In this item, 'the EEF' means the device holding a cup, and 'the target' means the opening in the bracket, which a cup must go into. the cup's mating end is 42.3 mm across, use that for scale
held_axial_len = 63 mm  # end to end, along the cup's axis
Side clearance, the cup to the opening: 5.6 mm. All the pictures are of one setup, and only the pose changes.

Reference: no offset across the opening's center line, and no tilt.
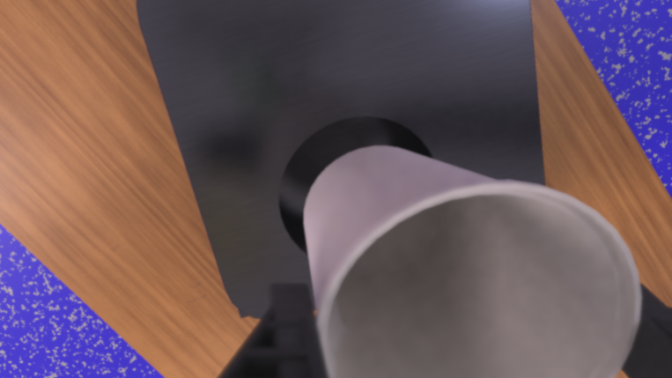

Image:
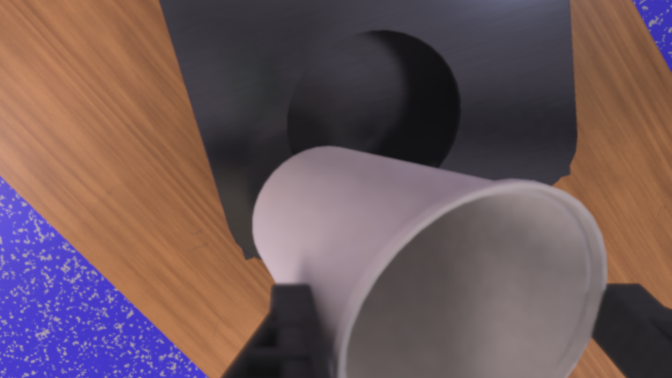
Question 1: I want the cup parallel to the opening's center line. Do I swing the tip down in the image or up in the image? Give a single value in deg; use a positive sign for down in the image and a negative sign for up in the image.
0
